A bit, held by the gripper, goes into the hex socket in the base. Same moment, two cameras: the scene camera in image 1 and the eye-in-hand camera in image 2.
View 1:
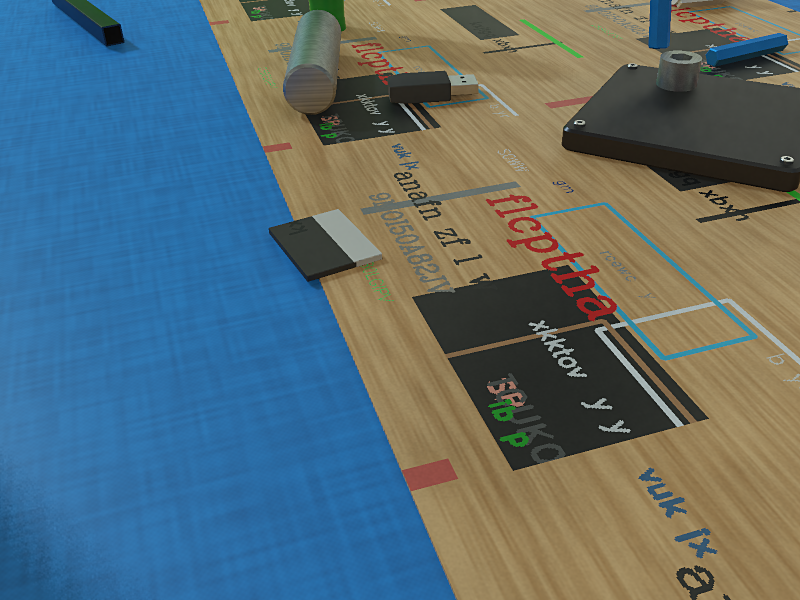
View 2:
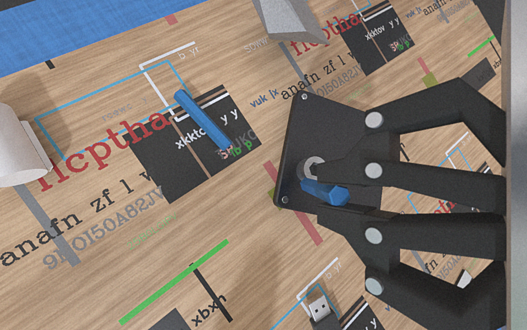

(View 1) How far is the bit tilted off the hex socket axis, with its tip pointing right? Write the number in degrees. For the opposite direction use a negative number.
+7
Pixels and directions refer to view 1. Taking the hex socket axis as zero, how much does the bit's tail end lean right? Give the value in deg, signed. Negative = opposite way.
-7
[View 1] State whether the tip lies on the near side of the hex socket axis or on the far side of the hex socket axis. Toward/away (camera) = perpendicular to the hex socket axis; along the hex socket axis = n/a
far side
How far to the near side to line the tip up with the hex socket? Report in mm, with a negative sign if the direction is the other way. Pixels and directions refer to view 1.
+6.6
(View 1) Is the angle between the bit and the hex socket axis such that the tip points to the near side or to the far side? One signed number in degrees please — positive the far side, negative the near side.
-11
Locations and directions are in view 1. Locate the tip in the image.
(658, 47)
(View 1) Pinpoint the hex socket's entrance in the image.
(681, 57)
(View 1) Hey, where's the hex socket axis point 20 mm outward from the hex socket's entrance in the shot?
(690, 5)
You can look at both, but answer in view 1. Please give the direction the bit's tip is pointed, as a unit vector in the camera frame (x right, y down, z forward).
[0.08, 0.92, 0.39]
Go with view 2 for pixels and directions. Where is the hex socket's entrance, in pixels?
(315, 169)
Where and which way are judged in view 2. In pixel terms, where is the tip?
(306, 184)
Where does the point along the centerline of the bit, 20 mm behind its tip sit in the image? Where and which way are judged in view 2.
(318, 188)
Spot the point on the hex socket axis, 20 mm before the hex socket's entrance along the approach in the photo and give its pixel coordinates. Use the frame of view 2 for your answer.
(335, 165)
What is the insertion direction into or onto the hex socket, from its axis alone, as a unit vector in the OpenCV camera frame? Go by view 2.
[-0.24, 0.11, 0.96]
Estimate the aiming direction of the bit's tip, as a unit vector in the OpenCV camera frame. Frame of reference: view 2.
[-0.05, 0.00, 1.00]
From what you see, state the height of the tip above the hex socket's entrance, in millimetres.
0.9
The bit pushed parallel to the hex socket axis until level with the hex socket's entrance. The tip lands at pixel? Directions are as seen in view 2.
(306, 184)
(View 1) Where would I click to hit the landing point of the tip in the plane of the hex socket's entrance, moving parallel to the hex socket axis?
(658, 50)
